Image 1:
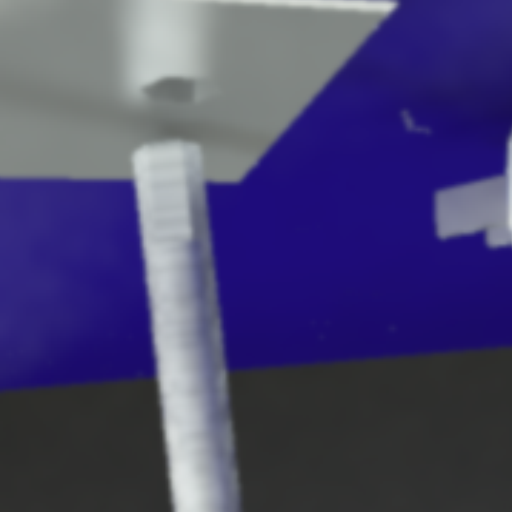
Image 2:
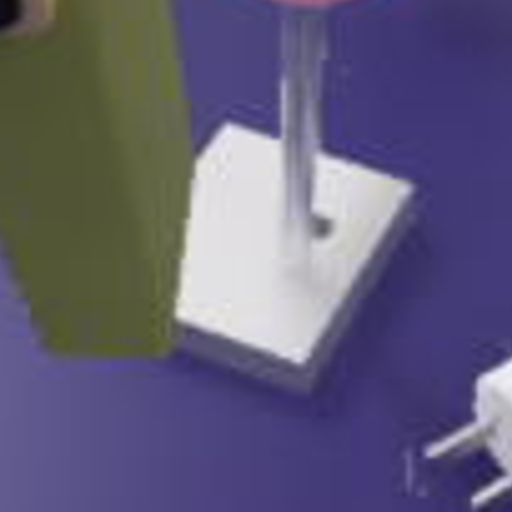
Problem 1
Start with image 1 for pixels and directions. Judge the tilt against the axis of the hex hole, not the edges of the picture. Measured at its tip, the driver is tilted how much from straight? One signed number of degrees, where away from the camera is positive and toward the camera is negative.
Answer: -3°

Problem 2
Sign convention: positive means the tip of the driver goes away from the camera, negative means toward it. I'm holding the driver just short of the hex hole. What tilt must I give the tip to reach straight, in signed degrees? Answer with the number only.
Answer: 3

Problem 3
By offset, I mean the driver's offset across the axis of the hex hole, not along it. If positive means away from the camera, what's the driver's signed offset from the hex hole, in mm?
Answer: +11 mm

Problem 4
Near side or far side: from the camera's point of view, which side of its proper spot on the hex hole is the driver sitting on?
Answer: Far side

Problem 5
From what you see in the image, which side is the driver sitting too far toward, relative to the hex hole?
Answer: The left

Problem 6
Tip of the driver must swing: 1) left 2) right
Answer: 2

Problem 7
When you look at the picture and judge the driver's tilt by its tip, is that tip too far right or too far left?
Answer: The tip is too far left.

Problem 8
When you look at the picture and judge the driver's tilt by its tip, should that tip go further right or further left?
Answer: The tip should go further right.
